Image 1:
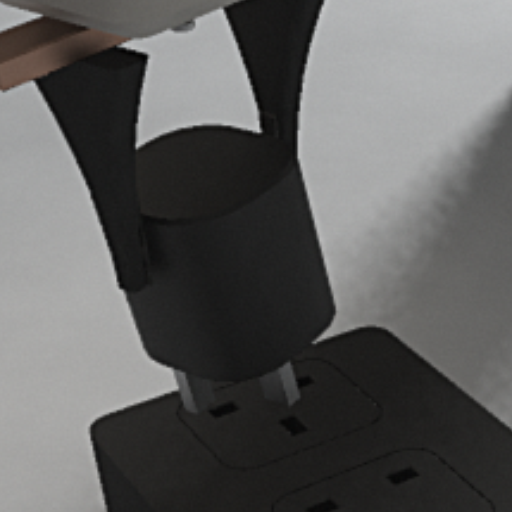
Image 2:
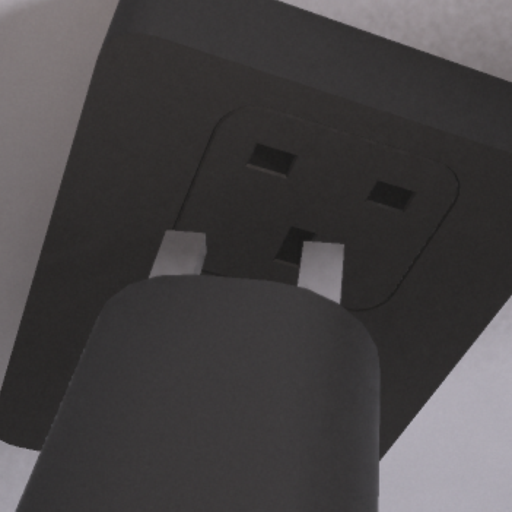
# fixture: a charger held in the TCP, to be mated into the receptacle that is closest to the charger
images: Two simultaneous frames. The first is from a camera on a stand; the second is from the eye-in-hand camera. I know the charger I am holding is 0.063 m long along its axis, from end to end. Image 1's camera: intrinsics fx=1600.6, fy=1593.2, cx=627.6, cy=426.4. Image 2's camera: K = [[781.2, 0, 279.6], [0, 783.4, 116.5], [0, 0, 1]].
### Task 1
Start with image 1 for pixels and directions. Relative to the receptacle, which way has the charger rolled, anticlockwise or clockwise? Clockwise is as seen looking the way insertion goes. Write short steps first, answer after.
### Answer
Across its tip, its midline runs from (221,424) to (297,360)
Matched to the receptacle, that would run from (208,416) to (310,367)
So it's rolled about 21° anticlockwise
Answer: anticlockwise
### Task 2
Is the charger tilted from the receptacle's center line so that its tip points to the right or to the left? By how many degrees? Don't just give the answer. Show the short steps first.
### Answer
Tip at (260,391)
50 mm back along its center line: (208,218)
If it were straight, that would be at (233,209)
The difference has a component of 26.4 px to the left
At about 4.5 px/mm, that's 26.4 / 4.5 = 5.9 mm
Its back end leans asin(5.9 / 50) = 7° that way, so its tip points to the right
Answer: right, 7°
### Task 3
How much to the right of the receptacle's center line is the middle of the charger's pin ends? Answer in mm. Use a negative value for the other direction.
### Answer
-4.1
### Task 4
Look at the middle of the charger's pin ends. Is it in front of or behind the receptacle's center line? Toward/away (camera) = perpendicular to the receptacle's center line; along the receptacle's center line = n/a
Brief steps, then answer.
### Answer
Image 1: tip at (260,391), receptacle at (279,411)
Image 2: tip at (255,288), receptacle at (310,218)
Let g be the gap along the axis, d the offset away from image 1's camera, and s the offset to the right in image 1
s ≈ -4.1 mm
In image 1 it looks 5.5 mm out along the axis: 0.84 g + 0.54 d = 5.5
In image 2 it looks 11.1 mm out along the axis: 0.67 g - 0.51 d + 0.54 s = 11.1
Solving: g = 12.6 mm, d = -9.5 mm
Answer: in front
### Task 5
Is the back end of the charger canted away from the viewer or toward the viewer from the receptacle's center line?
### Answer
toward
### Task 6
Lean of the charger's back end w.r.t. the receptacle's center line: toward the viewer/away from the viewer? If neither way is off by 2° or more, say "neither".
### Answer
toward
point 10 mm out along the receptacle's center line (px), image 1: (275,378)
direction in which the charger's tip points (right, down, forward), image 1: [0.10, 0.78, 0.62]
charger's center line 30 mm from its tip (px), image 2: (223,448)
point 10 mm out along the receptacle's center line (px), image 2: (312,259)
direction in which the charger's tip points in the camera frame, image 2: [0.12, -0.52, 0.84]
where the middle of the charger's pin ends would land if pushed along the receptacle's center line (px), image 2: (257,235)
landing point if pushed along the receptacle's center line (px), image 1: (266,433)
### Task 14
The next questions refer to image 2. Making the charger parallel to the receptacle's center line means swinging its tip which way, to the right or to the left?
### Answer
left
